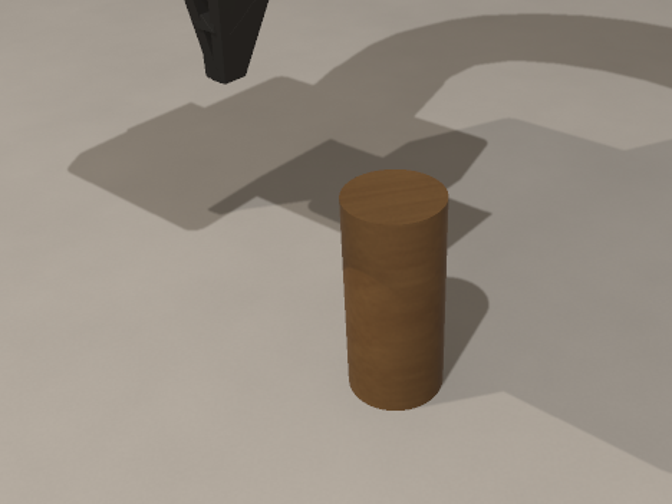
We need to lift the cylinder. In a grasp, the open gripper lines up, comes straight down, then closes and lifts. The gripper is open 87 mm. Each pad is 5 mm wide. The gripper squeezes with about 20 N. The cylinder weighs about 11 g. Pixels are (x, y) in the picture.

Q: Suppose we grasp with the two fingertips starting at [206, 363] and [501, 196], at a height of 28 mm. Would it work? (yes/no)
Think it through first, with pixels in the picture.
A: Way in: clear.
The fingers overlap it by 21 mm from their tips.
Width at the pads: 20 mm
Once gripped, the pads press on it about 20° from head-on.
Weight: about 11 g
Center of mass: [394, 292], 6 mm horizontally from the middle of where it's gripped
The pads can hold that.
Answer: yes
